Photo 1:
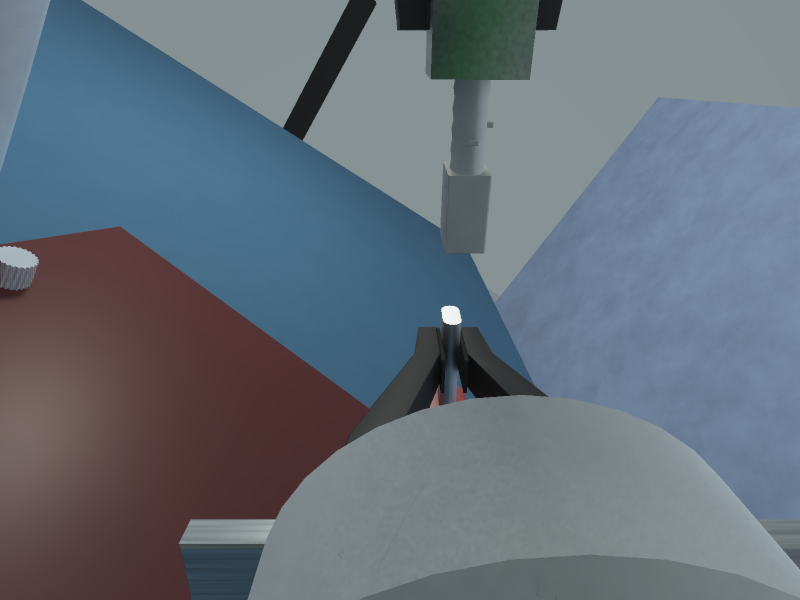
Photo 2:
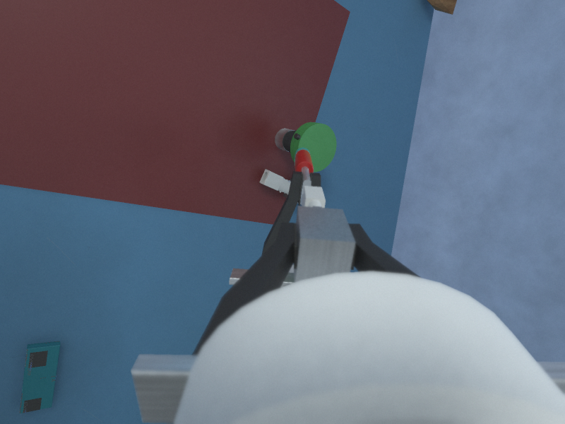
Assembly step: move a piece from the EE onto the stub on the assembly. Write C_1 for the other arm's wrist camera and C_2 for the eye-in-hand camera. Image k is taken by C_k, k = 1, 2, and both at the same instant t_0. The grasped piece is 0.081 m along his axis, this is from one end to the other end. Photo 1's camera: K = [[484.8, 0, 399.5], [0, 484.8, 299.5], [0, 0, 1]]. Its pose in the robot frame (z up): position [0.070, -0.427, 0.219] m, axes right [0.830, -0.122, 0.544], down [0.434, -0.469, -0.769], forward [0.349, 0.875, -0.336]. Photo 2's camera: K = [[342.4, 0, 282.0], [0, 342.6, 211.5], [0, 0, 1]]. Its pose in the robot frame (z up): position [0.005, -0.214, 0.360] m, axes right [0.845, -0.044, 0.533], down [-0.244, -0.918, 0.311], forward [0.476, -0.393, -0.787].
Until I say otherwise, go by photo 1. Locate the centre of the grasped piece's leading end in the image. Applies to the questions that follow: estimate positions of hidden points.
x=461, y=242
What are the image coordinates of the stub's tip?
x=451, y=314
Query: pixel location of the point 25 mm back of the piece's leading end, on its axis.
x=467, y=156
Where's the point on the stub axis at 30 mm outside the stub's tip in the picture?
x=456, y=225
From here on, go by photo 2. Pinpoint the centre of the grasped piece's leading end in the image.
x=311, y=199
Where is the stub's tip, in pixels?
x=306, y=187
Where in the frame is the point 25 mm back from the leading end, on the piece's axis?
x=314, y=215
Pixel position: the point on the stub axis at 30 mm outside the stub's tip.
x=308, y=203
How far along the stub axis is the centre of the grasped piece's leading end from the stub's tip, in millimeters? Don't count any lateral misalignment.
24.5 mm
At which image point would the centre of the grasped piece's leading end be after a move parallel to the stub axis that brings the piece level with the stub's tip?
x=309, y=187
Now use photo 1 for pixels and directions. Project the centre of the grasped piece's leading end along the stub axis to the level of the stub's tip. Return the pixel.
x=456, y=313
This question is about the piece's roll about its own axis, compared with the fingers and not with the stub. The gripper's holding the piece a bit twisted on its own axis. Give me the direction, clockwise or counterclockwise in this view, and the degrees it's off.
Clockwise, 4°
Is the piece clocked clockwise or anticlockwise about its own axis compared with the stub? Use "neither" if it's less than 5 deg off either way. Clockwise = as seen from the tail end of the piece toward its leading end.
neither
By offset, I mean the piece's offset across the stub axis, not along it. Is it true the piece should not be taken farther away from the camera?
Yes
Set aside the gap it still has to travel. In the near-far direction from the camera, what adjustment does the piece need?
Move it nearer the camera.
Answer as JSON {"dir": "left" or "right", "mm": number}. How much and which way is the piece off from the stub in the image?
{"dir": "right", "mm": 1.8}
